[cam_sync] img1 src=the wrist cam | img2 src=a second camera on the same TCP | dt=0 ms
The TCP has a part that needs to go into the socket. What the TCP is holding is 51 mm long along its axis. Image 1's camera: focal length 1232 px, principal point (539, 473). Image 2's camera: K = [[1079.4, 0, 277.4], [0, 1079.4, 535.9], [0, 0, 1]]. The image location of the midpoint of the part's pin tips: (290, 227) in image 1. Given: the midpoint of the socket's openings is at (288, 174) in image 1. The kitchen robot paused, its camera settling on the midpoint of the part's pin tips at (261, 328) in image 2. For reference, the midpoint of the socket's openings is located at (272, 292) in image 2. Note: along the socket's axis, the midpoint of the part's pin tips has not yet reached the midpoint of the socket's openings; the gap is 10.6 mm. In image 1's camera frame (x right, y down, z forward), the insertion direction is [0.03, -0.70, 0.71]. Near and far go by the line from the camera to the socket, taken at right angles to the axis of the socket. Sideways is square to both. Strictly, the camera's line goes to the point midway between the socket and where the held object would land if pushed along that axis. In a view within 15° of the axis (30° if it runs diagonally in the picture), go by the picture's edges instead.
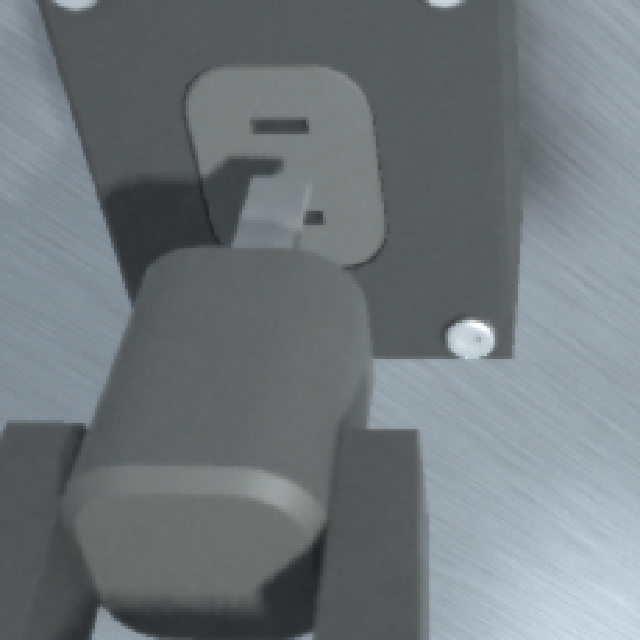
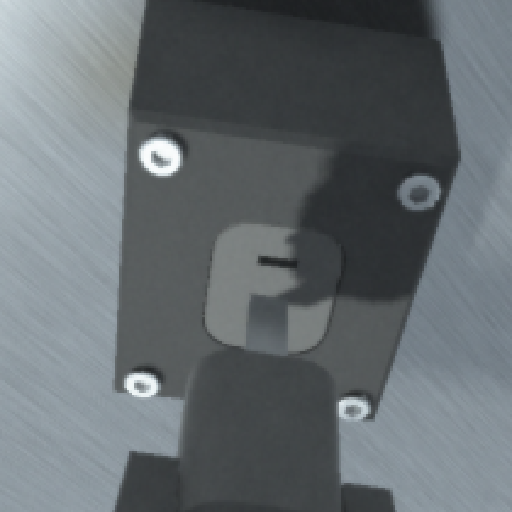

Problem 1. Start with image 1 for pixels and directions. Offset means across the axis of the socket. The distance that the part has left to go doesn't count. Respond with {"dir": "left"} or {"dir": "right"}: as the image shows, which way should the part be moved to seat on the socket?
{"dir": "left"}
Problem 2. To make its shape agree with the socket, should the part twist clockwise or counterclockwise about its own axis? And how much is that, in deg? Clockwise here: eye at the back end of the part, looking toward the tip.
counterclockwise, 2°
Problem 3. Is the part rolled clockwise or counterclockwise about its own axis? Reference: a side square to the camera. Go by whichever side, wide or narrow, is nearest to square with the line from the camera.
counterclockwise
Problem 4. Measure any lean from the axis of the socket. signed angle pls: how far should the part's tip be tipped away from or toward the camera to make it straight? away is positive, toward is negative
+2°
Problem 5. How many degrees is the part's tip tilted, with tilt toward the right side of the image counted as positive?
-2°
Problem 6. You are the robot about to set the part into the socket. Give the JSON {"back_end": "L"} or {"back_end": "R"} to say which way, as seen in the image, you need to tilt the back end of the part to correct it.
{"back_end": "L"}
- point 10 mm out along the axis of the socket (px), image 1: (273, 219)
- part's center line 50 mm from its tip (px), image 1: (205, 563)
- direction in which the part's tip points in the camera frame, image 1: [0.01, -0.73, 0.69]
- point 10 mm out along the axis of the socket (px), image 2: (271, 331)
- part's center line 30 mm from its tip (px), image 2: (255, 459)
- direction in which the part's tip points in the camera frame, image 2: [0.02, -0.77, 0.64]
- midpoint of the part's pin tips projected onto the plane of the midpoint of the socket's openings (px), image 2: (261, 287)
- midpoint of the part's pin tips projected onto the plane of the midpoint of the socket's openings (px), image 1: (305, 179)
